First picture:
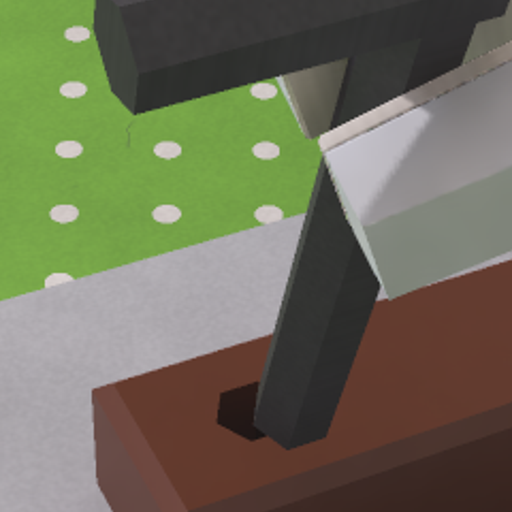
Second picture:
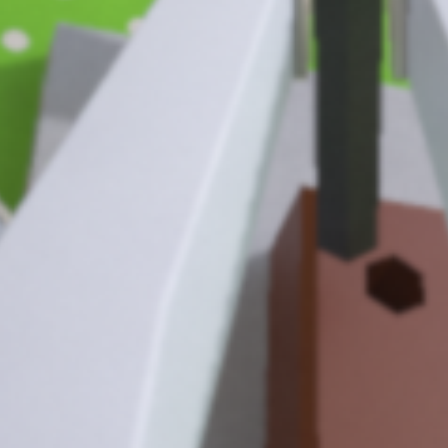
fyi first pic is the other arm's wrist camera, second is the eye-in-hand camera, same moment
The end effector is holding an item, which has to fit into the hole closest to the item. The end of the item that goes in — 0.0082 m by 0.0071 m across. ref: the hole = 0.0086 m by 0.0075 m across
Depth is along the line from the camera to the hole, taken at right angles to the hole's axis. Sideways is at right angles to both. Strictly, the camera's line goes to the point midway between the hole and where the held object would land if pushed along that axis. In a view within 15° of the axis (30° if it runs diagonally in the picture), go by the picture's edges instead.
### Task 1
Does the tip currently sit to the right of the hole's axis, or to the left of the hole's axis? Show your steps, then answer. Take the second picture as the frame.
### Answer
Tip at (347, 236), hole at (395, 284)
Gap along the axis ≈ 7.5 mm
Pushed straight in, it lands at (328, 271)
Its miss has a component of 64.6 px to the left
Scale that way ≈ 8.43 px/mm
Offset = 64.6 / 8.43 = 7.7 mm
Answer: Left

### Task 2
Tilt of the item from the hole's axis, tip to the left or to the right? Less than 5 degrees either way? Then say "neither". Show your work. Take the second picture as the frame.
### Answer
Tip at (347, 236)
30 mm back along its center line: (348, 63)
If it were straight, that would be at (432, 76)
The difference has a component of 79.4 px to the left
At about 9.57 px/mm, that's 79.4 / 9.57 = 8.3 mm
Its rear end leans asin(8.3 / 30) = 16° that way, so its tip points to the right
Answer: Right

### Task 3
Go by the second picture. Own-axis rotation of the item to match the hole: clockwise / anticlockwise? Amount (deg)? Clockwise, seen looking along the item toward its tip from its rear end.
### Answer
1 degree anticlockwise
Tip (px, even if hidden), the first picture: (291, 415)
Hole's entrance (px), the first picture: (254, 410)
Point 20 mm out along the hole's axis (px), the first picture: (260, 263)
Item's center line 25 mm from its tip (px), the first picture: (334, 279)
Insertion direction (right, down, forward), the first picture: [-0.02, 0.66, 0.75]
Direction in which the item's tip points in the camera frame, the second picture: [0.00, 0.78, 0.63]
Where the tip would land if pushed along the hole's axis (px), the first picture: (288, 467)

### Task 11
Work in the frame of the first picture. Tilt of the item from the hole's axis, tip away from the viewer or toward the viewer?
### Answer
Away

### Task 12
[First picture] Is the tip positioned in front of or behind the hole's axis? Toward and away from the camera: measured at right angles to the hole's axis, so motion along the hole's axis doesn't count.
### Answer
In front
